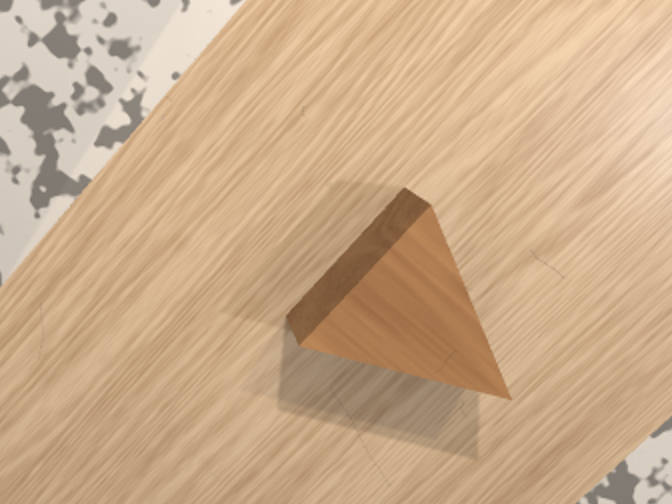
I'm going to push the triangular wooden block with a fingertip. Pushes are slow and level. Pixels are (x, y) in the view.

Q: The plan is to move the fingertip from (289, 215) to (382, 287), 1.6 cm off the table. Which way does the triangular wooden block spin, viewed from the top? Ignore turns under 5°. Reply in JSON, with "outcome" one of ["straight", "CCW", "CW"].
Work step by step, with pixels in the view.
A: In the view, it goes mostly right.
The center of mass is at (401, 304). Projected to the push's height, it's at (404, 307).
The push's line passes through the center of mass.
Pushing right, through the center of mass, slides it with almost no turn.
Answer: {"outcome": "straight"}
